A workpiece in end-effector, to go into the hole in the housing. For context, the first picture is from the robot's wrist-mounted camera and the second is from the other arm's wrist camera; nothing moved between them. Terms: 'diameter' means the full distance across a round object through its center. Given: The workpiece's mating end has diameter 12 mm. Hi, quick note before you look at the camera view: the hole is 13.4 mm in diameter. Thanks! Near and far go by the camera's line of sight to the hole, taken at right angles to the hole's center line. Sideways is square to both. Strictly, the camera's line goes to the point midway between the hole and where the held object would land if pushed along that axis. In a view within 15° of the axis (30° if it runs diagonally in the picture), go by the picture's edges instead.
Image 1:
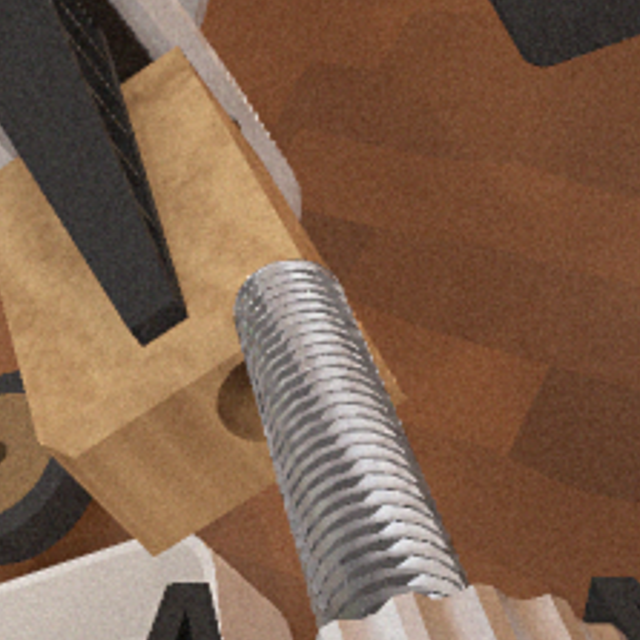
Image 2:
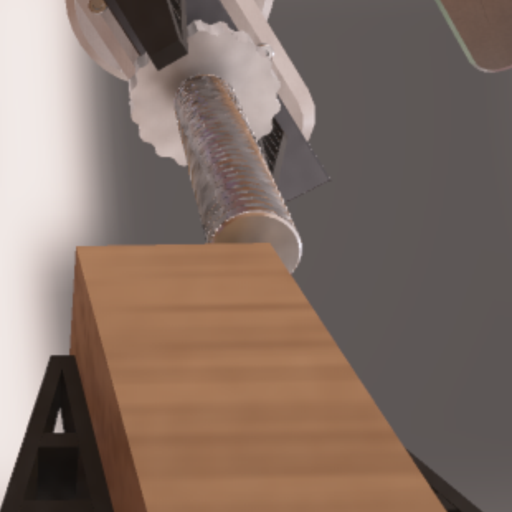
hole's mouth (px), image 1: (275,395)
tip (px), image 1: (288,306)
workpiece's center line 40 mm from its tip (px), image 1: (377,560)
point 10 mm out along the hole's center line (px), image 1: (305,456)
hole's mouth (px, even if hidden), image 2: (171,303)
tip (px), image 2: (255,252)
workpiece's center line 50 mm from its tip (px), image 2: (210,118)
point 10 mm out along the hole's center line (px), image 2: (154,261)
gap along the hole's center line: 1.2 mm
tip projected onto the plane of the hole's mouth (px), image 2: (258,257)
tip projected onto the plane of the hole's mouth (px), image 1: (284,299)
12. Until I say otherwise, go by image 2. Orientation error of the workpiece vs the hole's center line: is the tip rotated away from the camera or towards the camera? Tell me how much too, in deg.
towards, 8 deg
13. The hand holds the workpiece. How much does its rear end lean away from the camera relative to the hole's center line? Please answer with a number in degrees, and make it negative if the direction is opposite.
8
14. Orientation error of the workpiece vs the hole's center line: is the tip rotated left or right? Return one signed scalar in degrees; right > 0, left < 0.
-7
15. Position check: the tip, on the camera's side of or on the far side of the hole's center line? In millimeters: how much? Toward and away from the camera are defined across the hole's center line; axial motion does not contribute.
camera's side, 1.3 mm
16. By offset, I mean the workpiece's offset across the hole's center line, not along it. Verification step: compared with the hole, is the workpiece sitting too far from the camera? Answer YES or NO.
NO
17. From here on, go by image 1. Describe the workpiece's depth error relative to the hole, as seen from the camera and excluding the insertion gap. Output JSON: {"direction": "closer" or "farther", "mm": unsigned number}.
{"direction": "closer", "mm": 11.6}
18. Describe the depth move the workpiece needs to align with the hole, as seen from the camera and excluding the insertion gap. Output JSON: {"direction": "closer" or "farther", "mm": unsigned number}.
{"direction": "farther", "mm": 11.6}
